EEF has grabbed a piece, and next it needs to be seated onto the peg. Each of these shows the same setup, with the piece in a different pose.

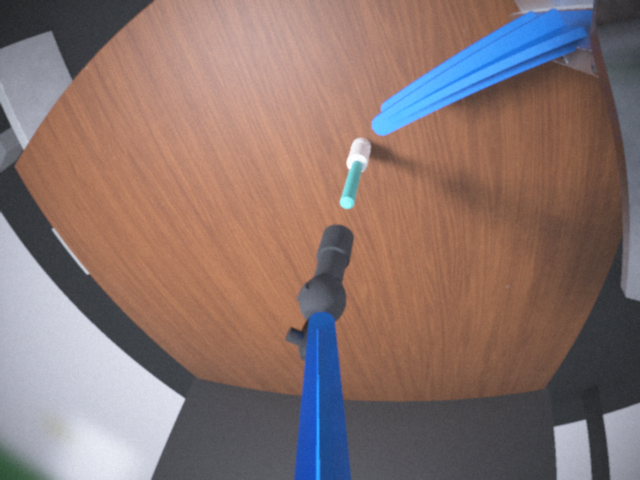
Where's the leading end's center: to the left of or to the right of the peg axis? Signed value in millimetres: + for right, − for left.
0

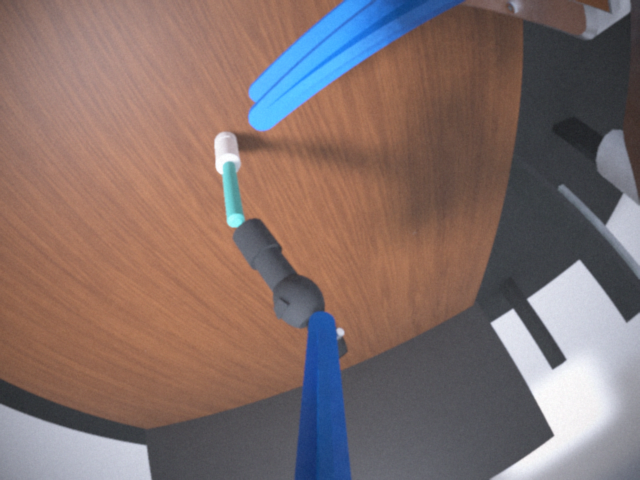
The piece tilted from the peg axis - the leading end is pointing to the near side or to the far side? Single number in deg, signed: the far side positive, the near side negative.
-10
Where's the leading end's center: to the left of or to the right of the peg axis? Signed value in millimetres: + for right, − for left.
4

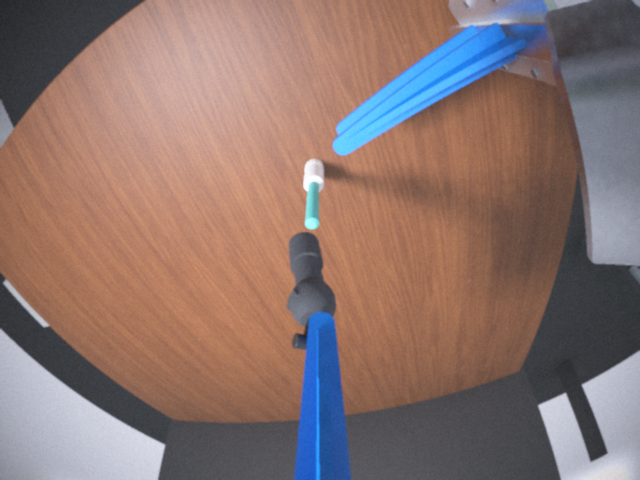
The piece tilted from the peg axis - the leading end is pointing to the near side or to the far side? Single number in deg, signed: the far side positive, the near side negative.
1
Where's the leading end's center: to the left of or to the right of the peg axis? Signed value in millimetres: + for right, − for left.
-4

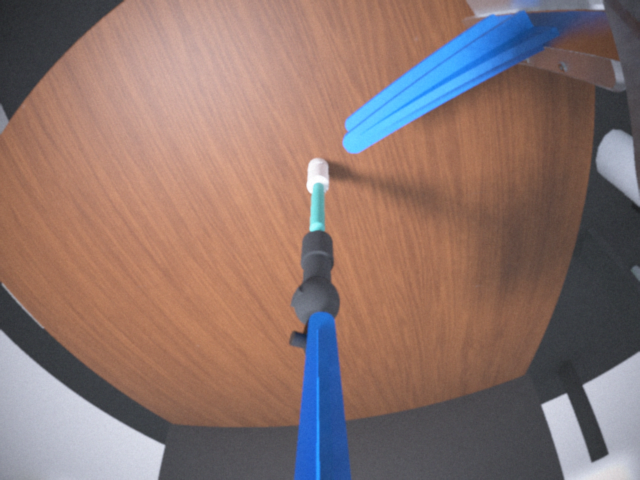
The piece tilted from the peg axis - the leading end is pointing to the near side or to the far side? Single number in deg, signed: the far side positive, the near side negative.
0
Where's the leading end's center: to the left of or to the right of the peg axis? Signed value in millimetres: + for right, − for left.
0

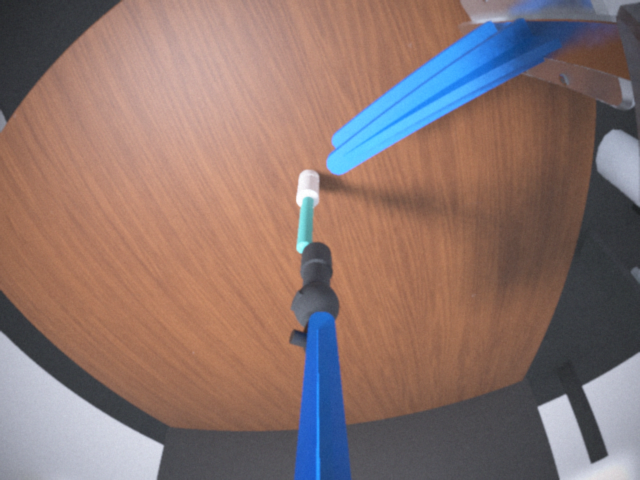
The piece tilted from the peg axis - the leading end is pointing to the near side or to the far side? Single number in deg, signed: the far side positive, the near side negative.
8
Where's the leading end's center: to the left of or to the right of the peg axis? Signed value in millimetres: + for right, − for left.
6

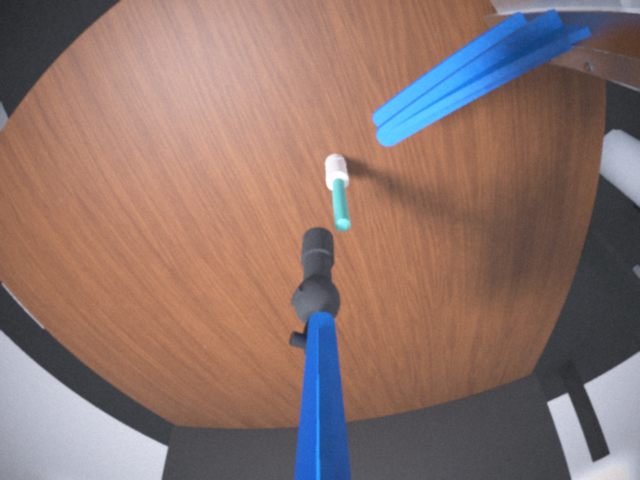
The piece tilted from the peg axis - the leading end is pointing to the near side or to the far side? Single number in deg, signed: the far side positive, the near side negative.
-2
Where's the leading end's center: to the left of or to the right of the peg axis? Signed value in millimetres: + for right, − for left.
-13

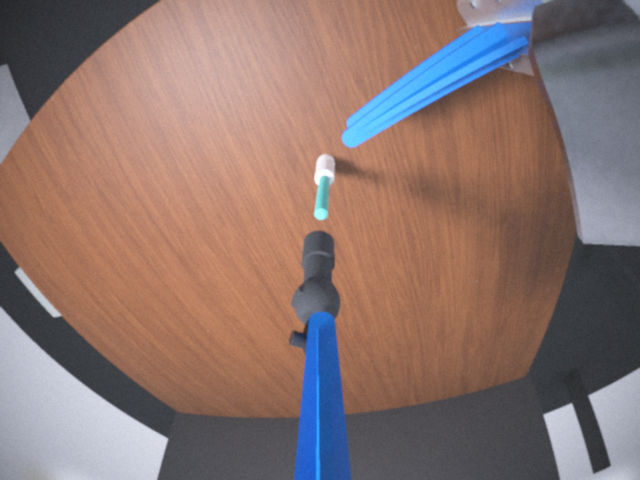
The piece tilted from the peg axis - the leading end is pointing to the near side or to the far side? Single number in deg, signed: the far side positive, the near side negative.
0
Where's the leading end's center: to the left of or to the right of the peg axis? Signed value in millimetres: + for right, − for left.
0

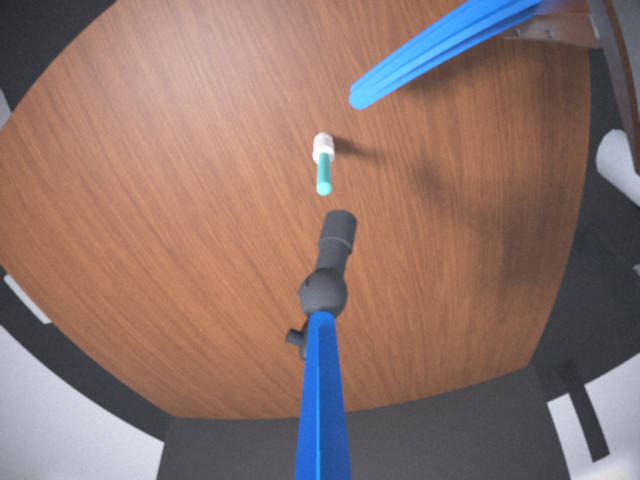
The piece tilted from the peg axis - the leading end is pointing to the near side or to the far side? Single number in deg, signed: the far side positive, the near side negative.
-14
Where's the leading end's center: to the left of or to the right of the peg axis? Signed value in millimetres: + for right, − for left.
8
